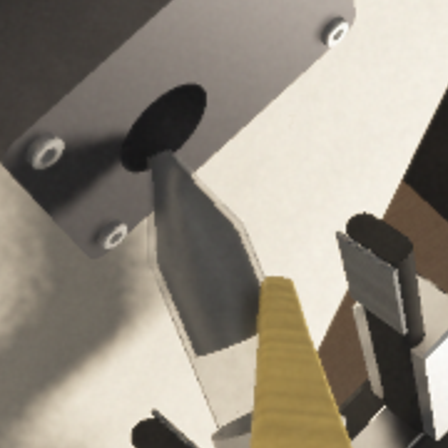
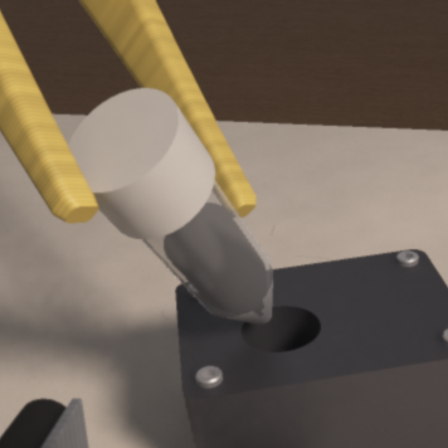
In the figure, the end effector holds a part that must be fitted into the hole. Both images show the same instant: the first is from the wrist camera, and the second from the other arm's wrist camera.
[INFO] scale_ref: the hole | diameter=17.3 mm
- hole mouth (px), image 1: (164, 129)
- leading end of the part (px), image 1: (159, 154)
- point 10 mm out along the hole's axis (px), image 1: (207, 171)
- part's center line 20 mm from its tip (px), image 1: (210, 277)
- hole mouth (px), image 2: (280, 328)
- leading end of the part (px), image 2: (263, 316)
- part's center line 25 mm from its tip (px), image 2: (211, 251)
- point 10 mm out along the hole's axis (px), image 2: (276, 288)
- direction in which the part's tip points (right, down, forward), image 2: [0.33, 0.40, 0.86]
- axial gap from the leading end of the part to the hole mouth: 0.0031 m
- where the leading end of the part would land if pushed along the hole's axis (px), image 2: (264, 327)
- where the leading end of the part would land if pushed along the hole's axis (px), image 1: (146, 141)
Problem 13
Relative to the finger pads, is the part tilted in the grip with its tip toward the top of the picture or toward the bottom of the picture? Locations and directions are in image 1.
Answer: up
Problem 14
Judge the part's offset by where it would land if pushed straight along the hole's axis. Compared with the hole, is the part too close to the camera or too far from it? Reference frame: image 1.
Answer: Too close
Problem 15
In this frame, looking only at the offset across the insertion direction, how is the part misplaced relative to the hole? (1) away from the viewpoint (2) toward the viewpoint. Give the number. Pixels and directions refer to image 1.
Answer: 2
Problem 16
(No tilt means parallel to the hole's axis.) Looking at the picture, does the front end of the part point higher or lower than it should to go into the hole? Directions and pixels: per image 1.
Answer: higher
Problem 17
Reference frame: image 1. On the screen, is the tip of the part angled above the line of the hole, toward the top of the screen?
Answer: Yes
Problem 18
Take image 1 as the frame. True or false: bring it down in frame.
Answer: False
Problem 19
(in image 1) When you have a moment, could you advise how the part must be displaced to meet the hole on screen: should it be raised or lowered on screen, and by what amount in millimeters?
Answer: Raised, 3.2 mm
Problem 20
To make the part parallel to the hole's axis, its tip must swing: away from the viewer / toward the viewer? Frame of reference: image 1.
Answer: away
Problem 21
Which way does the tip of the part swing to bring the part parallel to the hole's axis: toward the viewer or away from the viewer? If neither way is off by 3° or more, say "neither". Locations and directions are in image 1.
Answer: away
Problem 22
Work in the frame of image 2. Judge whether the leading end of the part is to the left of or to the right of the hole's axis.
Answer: left
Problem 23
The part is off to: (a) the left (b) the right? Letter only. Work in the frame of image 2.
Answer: a
